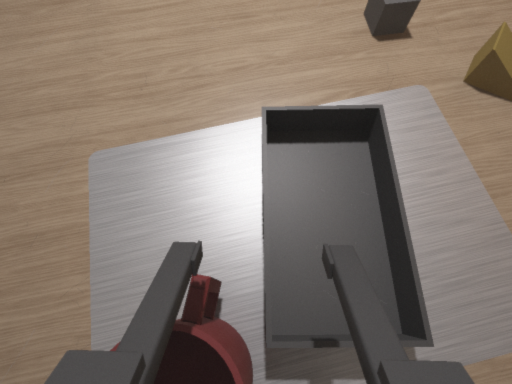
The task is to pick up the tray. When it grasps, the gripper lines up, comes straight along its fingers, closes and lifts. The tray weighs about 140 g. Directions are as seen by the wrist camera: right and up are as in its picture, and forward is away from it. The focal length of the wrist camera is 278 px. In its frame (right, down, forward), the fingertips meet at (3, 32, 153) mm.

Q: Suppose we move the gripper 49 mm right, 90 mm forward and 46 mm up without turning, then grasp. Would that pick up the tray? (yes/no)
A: no

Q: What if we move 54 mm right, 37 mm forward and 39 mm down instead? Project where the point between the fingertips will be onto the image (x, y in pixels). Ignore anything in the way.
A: (340, 294)

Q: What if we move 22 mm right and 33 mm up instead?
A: (302, 189)
